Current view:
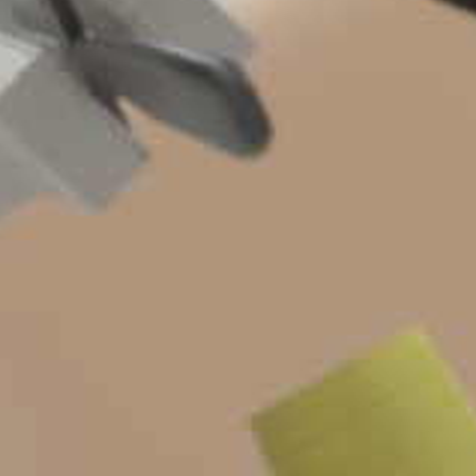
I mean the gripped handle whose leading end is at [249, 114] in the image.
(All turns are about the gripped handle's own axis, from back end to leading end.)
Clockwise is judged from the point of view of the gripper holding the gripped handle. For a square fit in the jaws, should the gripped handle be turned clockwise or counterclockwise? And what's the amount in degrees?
Clockwise, 21°
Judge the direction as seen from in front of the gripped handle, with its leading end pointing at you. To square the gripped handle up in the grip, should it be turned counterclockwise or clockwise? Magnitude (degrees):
Counterclockwise, 21°
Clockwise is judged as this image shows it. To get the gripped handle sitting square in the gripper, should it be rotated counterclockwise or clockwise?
Counterclockwise
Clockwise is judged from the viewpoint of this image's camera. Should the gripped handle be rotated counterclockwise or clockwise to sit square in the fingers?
Counterclockwise
